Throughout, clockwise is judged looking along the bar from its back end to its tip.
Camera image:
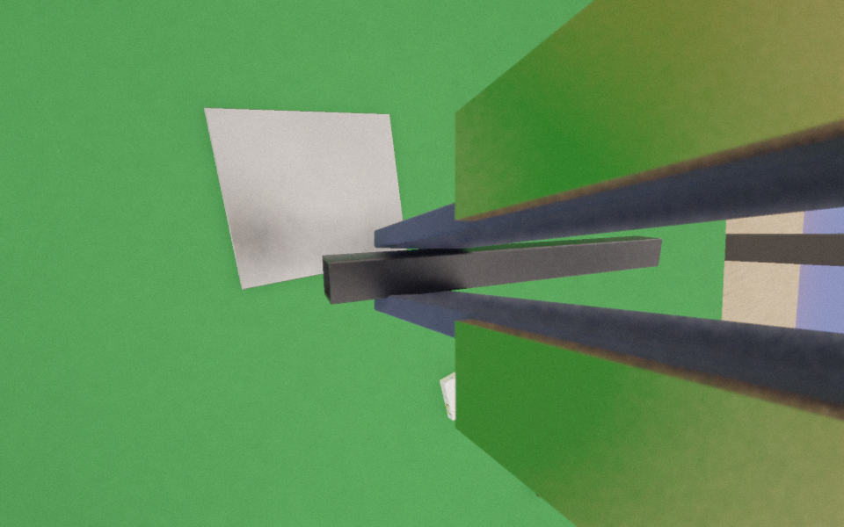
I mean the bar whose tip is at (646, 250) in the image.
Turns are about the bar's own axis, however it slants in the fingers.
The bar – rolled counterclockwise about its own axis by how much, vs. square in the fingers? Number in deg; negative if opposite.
-11
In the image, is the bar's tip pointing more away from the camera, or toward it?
Away
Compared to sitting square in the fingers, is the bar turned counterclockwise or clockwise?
Clockwise
